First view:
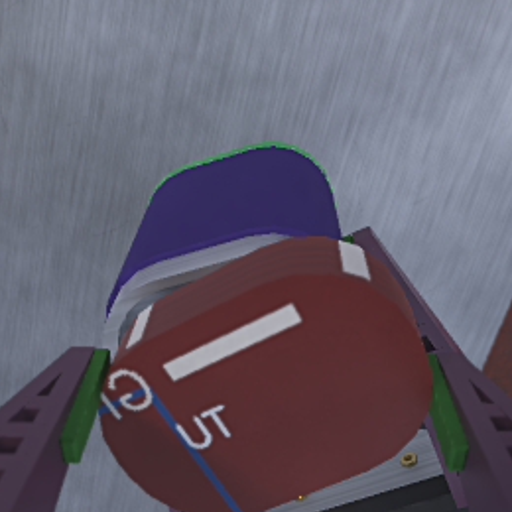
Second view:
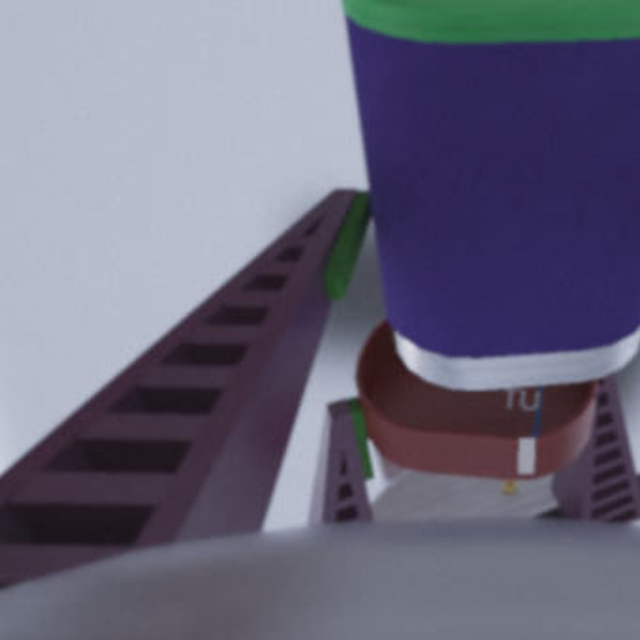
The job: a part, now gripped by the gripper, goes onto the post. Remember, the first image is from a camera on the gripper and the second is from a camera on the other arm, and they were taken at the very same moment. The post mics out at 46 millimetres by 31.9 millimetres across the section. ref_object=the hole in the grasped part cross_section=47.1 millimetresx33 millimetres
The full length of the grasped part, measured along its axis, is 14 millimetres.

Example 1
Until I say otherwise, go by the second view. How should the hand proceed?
Twist the part 12° clockwise, as seen from its rear end. Move the part 8.1 mm right and 2.3 mm toward the camera. Then slide it straight on.
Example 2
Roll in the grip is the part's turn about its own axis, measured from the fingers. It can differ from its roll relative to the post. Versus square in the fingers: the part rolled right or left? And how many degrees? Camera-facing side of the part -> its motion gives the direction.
left, 29°
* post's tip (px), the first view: (228, 345)
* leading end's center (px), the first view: (264, 361)
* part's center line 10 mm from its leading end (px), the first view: (262, 395)
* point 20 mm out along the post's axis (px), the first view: (221, 409)
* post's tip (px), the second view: (518, 320)
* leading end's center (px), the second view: (477, 361)
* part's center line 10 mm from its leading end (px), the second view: (478, 392)
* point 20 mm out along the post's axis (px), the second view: (516, 390)
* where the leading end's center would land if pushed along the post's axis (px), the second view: (476, 312)
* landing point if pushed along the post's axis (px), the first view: (264, 321)
